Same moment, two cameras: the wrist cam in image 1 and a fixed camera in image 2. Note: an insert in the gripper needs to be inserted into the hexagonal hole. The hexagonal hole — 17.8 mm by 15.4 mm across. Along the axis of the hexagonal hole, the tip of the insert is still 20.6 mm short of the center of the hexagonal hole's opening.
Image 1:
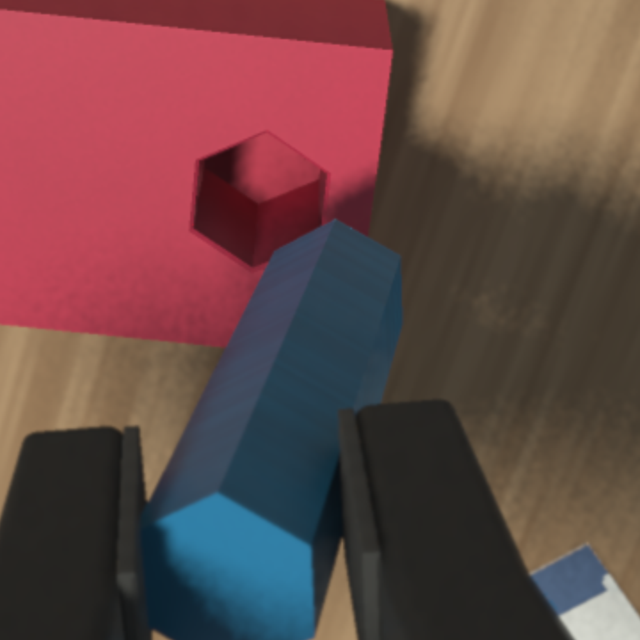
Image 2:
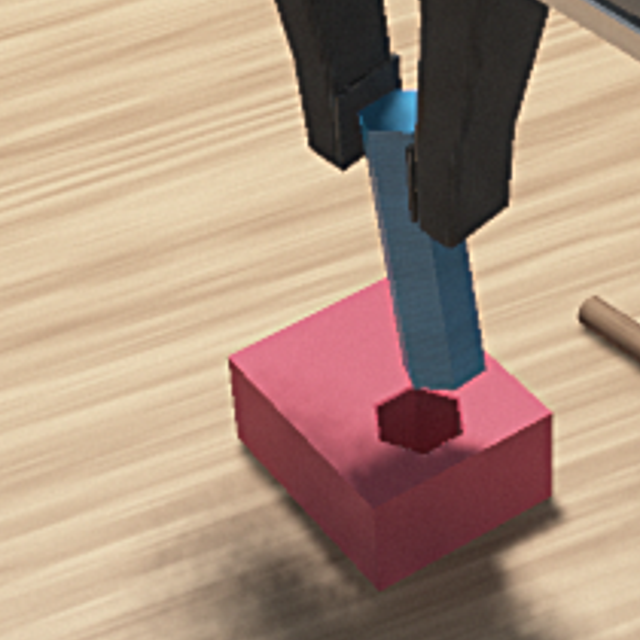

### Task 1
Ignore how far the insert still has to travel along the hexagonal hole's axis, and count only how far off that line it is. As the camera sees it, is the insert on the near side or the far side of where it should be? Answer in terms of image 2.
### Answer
the near side

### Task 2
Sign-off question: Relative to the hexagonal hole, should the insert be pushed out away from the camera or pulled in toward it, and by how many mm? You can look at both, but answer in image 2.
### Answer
Out away from the camera, 7.7 mm

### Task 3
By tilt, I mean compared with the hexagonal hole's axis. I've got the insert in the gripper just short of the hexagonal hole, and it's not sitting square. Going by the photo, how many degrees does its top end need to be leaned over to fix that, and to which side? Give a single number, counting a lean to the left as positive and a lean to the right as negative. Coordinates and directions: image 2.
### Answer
-5.5°

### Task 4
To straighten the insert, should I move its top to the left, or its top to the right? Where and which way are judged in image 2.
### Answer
Top to the right

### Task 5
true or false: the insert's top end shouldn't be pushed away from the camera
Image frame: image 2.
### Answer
true

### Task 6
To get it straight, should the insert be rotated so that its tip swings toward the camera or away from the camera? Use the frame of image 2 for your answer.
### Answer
Away from the camera

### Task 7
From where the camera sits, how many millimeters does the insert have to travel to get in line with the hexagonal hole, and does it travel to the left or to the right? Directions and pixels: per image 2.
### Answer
5.1 mm, to the left

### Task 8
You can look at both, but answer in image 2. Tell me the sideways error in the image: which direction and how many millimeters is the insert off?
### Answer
Right, 5.1 mm

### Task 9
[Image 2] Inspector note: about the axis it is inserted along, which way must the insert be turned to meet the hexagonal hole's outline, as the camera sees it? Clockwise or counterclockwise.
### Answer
clockwise

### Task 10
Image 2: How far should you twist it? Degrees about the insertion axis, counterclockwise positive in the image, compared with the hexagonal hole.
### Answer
-8.7
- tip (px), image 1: [338, 287]
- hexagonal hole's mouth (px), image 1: [259, 202]
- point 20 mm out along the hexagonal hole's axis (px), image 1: [253, 276]
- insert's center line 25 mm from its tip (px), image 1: [294, 400]
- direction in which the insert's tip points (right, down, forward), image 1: [0.19, -0.28, 0.94]
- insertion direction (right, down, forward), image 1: [0.02, -0.31, 0.95]
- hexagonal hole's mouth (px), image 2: [419, 418]
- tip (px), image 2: [444, 366]
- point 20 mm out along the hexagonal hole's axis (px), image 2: [414, 341]
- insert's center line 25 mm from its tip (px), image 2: [425, 251]
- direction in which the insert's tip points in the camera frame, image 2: [0.19, 0.87, 0.46]
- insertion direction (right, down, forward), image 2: [0.10, 0.80, 0.60]
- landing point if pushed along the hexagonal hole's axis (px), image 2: [448, 447]
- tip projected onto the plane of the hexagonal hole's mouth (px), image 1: [335, 210]

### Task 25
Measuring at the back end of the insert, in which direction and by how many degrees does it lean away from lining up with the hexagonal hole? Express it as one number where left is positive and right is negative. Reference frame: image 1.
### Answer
+10.2°

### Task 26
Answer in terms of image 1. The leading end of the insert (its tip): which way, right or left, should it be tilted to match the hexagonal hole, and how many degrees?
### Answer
Left, 10.2°
